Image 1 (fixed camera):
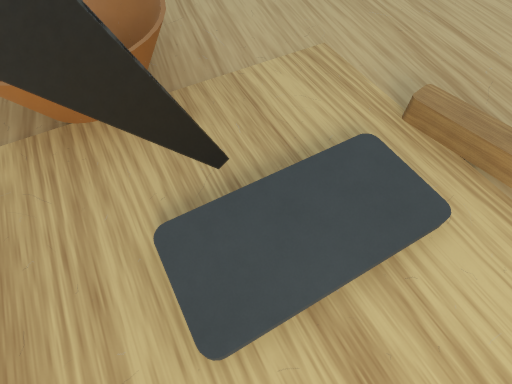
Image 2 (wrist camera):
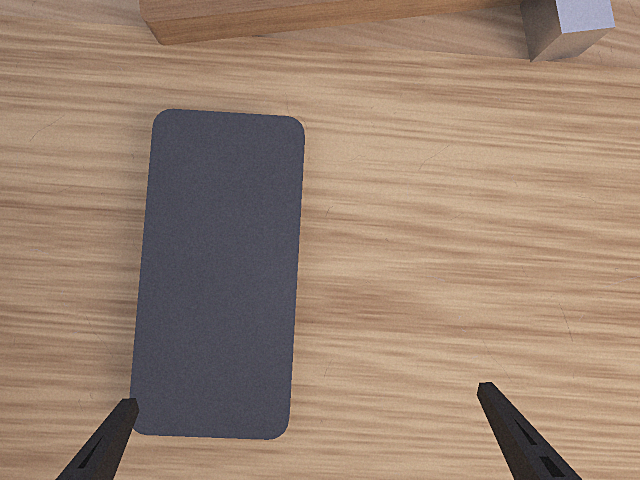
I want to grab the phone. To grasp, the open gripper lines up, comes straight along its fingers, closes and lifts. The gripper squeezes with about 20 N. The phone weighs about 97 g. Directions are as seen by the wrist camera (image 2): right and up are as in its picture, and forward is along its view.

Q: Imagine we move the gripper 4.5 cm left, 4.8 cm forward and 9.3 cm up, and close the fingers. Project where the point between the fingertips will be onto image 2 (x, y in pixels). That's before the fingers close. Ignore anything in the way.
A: (212, 143)

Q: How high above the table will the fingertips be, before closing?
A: 3.5 cm

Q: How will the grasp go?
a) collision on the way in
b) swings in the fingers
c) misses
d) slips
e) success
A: c
